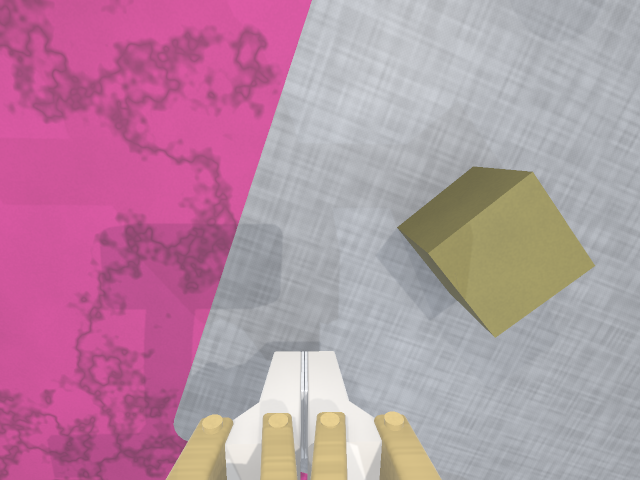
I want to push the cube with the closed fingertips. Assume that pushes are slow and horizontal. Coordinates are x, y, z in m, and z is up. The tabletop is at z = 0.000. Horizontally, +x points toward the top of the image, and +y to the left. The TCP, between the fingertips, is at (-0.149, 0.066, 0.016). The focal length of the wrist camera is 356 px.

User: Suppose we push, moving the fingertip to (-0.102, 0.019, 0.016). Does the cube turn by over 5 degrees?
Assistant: Yes.

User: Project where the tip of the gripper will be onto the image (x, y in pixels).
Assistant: (454, 244)
